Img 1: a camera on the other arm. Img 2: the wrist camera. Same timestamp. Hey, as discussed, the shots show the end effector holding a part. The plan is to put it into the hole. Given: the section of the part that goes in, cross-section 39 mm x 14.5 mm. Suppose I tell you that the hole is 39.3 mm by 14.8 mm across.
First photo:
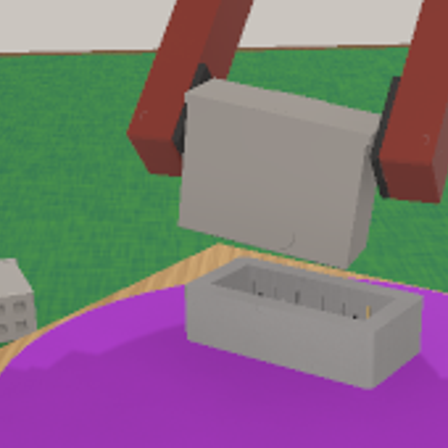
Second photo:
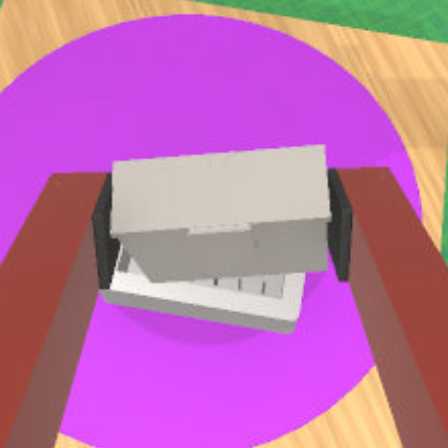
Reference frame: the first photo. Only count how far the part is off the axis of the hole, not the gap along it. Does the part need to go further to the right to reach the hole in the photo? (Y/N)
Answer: Y

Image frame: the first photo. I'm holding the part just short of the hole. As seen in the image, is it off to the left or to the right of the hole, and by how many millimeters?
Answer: To the left, 7 mm

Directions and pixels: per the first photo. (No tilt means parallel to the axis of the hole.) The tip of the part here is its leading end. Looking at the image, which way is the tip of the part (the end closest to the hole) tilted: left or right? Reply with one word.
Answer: left

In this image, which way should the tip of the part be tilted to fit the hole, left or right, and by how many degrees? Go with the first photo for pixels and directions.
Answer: Right, 6.8 degrees

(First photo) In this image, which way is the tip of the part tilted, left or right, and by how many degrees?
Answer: Left, 6.8 degrees

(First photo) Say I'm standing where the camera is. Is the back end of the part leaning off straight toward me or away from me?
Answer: Toward

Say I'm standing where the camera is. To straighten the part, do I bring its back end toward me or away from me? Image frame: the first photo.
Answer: Away

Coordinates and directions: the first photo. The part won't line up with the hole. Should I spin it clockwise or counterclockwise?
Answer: Spin it 12.0° clockwise.

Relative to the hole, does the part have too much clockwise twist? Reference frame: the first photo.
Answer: No.

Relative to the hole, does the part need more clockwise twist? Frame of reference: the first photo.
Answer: Yes.

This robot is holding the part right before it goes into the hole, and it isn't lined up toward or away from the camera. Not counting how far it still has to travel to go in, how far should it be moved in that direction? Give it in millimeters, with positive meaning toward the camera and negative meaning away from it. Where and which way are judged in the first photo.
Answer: +4 mm

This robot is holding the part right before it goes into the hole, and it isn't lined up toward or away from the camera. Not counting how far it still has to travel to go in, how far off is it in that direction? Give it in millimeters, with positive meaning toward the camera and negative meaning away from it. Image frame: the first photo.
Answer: -4 mm

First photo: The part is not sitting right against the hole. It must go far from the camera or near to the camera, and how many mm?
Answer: Near to the camera, by 4 mm.
